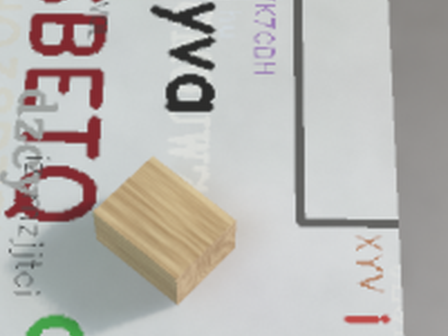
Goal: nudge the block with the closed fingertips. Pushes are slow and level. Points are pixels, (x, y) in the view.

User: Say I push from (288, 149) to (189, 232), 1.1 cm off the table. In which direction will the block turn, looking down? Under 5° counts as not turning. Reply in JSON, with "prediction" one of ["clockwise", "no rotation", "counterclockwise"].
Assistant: {"prediction": "clockwise"}
